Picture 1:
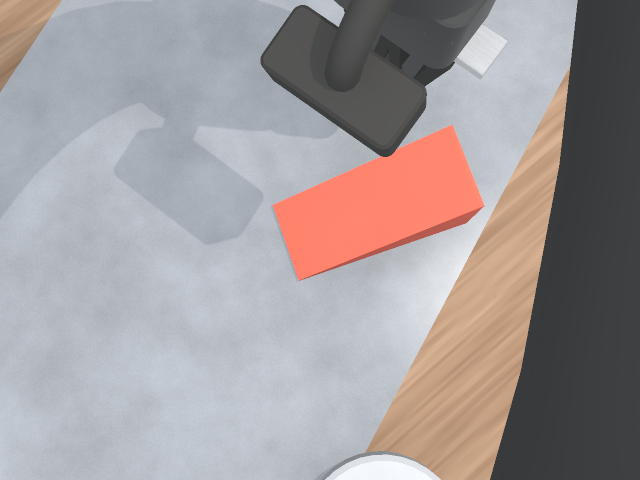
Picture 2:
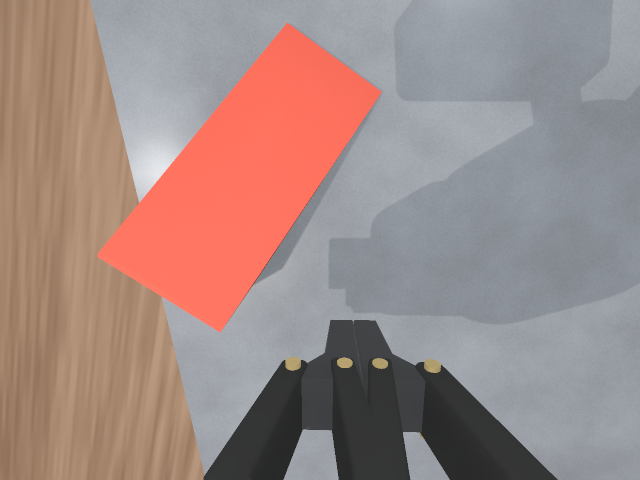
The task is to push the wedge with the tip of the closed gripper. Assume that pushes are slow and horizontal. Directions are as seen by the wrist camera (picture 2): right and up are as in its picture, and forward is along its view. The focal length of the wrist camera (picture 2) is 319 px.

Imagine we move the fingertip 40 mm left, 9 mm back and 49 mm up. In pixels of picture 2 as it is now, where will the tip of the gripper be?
[249, 216]

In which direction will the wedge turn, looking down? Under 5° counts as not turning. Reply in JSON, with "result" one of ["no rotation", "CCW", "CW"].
{"result": "no rotation"}
